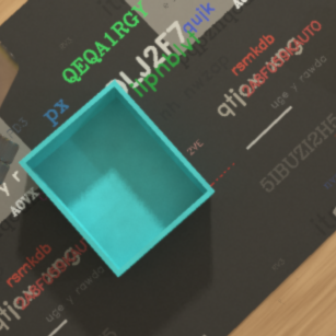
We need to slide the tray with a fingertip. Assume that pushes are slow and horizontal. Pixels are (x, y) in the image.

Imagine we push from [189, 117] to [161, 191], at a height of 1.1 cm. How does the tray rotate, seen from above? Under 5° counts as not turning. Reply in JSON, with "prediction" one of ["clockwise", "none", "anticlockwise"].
{"prediction": "clockwise"}

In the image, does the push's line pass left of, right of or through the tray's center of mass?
Right of it

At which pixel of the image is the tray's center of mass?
[118, 180]

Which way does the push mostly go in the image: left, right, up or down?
down
